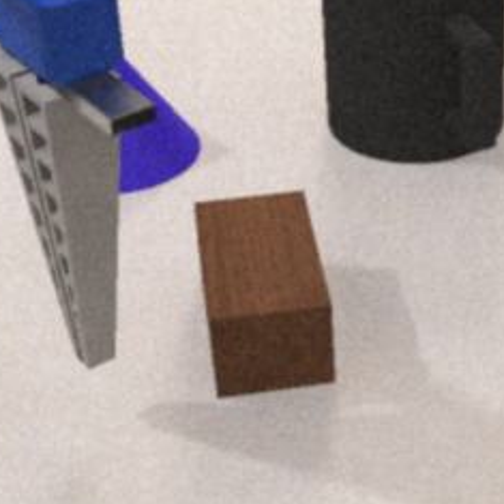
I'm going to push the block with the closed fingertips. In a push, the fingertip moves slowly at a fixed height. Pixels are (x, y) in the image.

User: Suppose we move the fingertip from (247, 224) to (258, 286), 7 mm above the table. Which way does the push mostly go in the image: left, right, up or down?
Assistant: down

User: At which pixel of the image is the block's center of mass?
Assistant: (262, 289)

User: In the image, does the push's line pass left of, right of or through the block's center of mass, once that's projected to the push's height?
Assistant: Through it

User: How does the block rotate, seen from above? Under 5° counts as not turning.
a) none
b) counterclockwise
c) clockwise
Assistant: a
